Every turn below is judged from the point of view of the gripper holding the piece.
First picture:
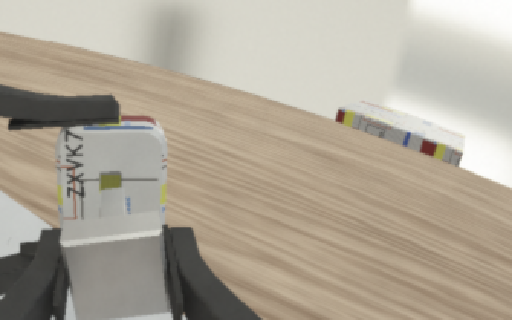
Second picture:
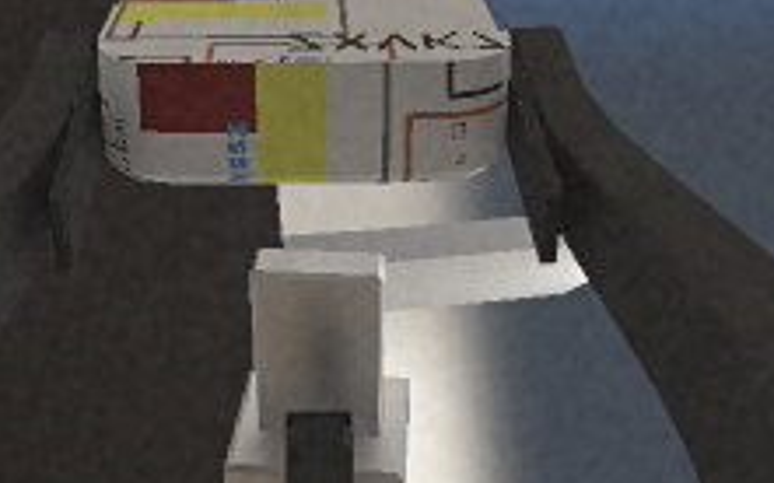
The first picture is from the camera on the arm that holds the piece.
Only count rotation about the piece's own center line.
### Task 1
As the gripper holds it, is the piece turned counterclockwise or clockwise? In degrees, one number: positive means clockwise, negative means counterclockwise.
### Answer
-6.8
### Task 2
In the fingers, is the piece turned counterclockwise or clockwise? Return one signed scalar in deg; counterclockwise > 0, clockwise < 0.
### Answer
6.8
